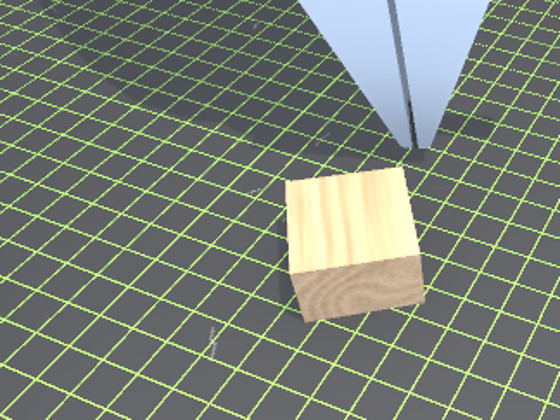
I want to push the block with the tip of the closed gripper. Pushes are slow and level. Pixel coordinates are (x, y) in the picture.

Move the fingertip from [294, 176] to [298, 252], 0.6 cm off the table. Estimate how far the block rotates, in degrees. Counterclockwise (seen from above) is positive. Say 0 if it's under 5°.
34
